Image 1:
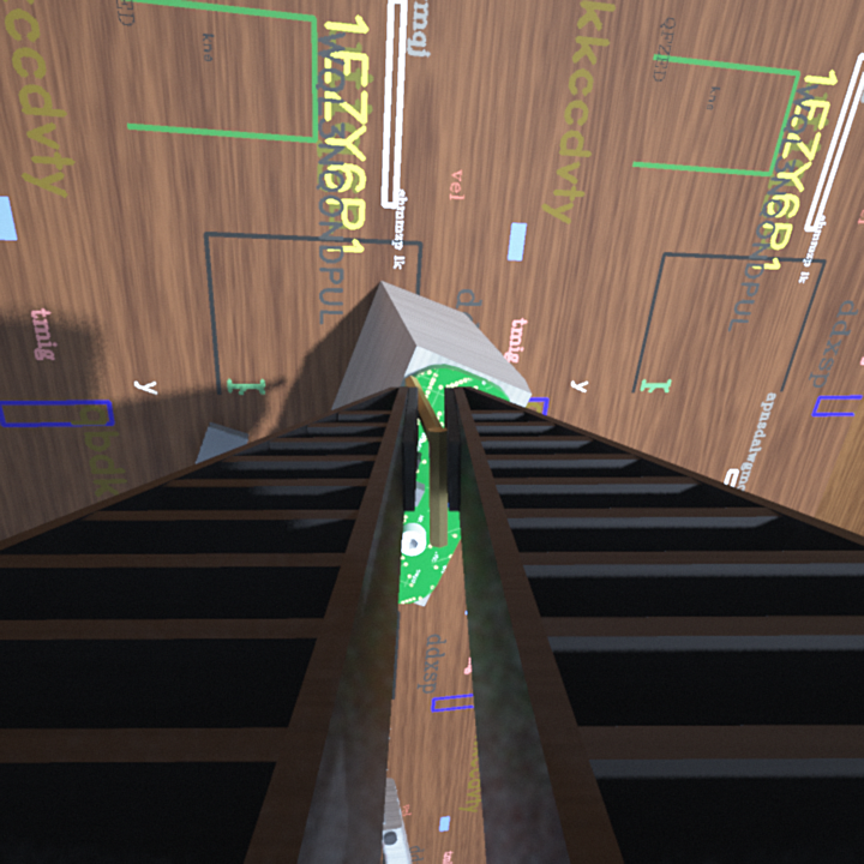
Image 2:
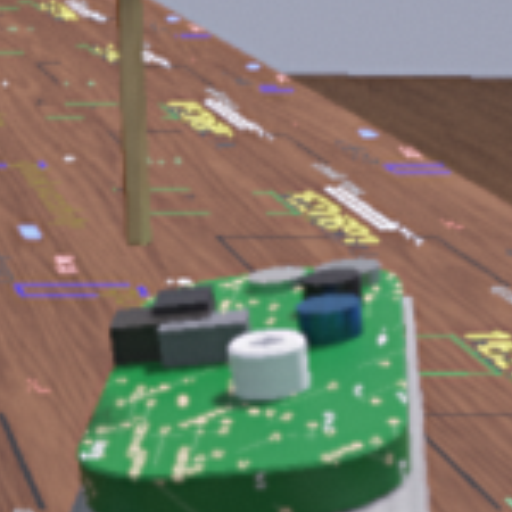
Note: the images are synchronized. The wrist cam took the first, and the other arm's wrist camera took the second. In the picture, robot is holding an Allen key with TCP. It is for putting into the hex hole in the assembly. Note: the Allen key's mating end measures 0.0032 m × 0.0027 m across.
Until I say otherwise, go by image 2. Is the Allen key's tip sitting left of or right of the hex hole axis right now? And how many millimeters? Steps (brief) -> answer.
Tip at (138,244), hex hole at (265,341)
Gap along the axis ≈ 1.6 mm
Pushed straight in, it lands at (140,257)
Its miss has a component of 111.7 px left
Scale that way ≈ 9.39 px/mm
Offset = 111.7 / 9.39 = 11.9 mm
So: left, 11.9 mm
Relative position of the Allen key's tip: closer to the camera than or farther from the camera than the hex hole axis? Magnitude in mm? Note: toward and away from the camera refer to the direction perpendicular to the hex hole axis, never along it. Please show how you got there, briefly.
Image 2: tip at (138,244), hex hole at (265,341)
Image 1: tip at (410,381), hex hole at (411,544)
Let g be the gap along the axis, d the offset away from image 2's camera, and s the offset to the right in image 2
s ≈ -11.9 mm
In image 2 it looks 13.4 mm out along the axis: 0.96 g + 0.28 d + 0.01 s = 13.4
In image 1 it looks -37.3 mm out along the axis: 0.52 g - 0.84 d + 0.17 s = -37.3
Solving: g = 1.6 mm, d = 43.0 mm
So: farther, 43.0 mm
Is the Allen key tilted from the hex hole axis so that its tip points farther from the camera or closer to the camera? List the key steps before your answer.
If it were straight, the Allen key would be seen about 77° from end-on
It's seen about 85° from end-on
Its tail end leans 85 - 77 = 8° farther from the camera, so its tip points closer to the camera
So: closer
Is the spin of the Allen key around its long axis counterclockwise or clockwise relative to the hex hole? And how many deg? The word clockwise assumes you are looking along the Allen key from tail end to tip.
counterclockwise, 23 degrees
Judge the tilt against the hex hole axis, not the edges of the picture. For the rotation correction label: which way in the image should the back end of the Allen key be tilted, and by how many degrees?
Left, 5°
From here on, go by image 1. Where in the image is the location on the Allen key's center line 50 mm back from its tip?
(437,438)
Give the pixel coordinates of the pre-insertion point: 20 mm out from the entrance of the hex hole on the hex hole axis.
(407,589)
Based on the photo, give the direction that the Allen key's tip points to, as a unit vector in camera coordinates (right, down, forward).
[-0.11, -0.27, 0.96]
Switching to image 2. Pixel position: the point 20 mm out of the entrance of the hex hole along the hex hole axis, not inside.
(240,139)
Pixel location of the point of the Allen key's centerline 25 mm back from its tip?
(130,33)
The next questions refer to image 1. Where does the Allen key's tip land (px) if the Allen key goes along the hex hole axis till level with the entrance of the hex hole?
(411,380)
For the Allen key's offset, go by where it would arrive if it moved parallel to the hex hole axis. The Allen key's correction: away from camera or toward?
Away from the camera.
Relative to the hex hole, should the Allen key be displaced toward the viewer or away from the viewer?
Away from the viewer
